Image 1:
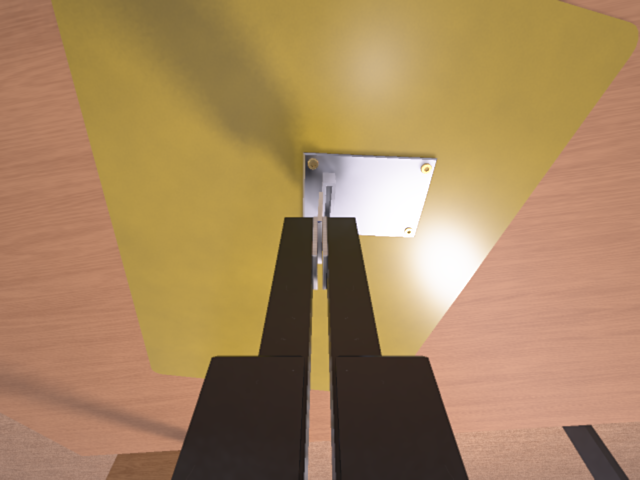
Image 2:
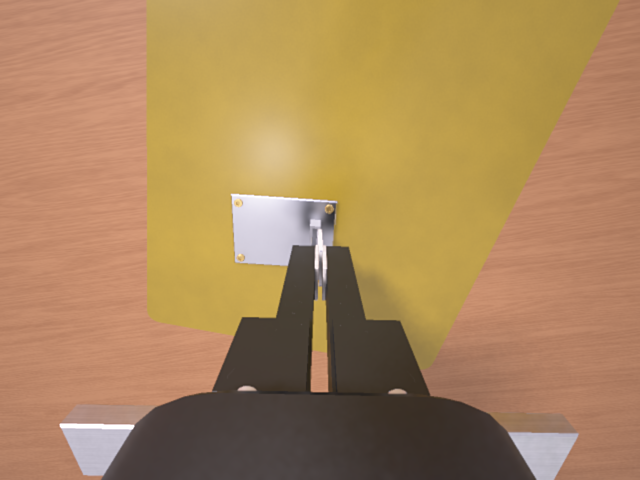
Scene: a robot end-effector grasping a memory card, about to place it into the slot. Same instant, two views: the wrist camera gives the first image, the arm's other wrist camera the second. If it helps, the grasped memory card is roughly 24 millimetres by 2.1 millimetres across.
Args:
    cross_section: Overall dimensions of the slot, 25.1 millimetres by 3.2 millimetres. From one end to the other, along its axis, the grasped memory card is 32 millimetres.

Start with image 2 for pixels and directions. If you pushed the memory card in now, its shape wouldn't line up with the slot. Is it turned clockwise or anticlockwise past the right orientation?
It's turned anticlockwise past it.
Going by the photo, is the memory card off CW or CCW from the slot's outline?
It's off 2° CCW.
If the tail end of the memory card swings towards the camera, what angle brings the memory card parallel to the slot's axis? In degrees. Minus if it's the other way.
2
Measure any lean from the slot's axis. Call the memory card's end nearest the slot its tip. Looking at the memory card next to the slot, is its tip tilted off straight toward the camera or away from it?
Its tip is tilted off toward the camera.
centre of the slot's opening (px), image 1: (327, 206)
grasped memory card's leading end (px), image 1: (321, 211)
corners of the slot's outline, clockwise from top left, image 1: (326, 186), (332, 186), (329, 225), (323, 225)
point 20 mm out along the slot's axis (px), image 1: (328, 226)
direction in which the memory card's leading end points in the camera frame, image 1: [0.02, -0.56, 0.83]
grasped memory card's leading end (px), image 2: (319, 245)
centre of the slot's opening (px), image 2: (313, 245)
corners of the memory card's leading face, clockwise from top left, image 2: (318, 229), (321, 229), (320, 260), (317, 260)
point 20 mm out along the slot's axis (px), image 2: (313, 258)
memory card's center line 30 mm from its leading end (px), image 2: (320, 267)
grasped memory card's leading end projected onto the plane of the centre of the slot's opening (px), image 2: (319, 243)
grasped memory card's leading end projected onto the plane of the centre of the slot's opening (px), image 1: (321, 209)
